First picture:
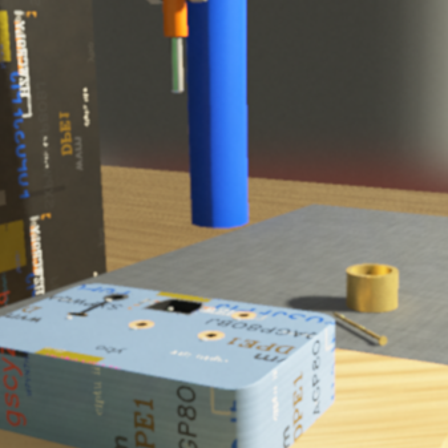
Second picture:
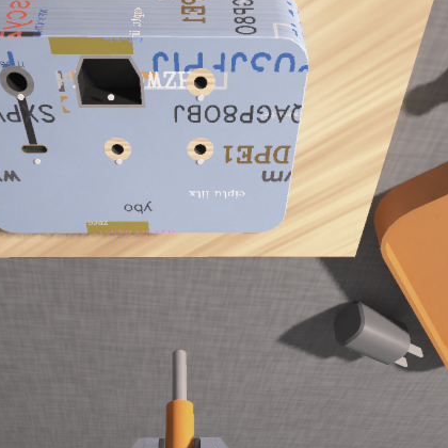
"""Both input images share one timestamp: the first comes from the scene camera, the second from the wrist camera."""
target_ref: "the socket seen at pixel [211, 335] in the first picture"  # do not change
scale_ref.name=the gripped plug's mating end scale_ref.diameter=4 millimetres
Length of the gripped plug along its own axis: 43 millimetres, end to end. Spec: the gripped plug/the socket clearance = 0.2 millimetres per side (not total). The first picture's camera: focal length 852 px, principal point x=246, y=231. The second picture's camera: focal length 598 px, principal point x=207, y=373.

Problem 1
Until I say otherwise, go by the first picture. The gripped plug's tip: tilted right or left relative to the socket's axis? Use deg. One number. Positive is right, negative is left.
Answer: 0
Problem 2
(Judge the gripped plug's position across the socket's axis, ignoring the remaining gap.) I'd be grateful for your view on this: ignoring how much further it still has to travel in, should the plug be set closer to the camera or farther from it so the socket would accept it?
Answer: farther
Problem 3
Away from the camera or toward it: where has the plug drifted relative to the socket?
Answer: Toward it
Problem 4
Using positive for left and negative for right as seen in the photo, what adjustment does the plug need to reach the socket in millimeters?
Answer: -8.9 mm
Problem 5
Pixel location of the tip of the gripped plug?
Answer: x=177, y=92
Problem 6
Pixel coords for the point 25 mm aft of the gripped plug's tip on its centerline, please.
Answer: x=174, y=14
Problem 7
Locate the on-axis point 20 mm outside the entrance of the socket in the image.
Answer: x=209, y=280
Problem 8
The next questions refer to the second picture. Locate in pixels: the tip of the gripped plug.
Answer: x=179, y=352
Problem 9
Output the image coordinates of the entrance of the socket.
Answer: x=200, y=149
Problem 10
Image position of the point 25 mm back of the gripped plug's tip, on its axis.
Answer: x=179, y=429
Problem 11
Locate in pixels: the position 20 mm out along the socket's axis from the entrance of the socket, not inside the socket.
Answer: x=201, y=186
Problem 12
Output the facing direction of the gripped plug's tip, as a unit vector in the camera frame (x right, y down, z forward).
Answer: [-0.03, -0.84, 0.54]
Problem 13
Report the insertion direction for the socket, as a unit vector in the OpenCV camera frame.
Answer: [-0.02, -0.83, 0.55]
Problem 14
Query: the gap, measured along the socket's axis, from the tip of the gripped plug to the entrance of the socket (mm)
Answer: 85.2 mm
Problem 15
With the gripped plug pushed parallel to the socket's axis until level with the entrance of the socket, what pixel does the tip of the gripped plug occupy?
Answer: x=181, y=162
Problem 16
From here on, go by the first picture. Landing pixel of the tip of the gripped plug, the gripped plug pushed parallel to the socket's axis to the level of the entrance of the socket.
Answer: x=186, y=337
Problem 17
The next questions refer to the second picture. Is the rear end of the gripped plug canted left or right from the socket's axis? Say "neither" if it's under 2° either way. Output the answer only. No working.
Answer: neither
